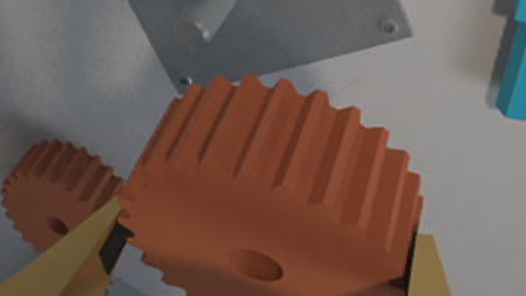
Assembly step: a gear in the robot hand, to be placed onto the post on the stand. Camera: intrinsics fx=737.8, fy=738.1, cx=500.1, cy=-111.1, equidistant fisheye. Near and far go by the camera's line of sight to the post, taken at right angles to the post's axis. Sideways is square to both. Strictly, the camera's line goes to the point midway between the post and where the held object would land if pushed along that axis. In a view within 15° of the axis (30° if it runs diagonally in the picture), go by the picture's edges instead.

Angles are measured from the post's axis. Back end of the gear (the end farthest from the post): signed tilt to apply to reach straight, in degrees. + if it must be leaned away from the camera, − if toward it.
-9°
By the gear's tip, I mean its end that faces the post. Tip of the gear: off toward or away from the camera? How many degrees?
Toward, 9°
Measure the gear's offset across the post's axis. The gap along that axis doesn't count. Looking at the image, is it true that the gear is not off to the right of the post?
No
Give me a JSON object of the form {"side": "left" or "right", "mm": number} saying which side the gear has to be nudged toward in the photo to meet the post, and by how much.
{"side": "left", "mm": 31}
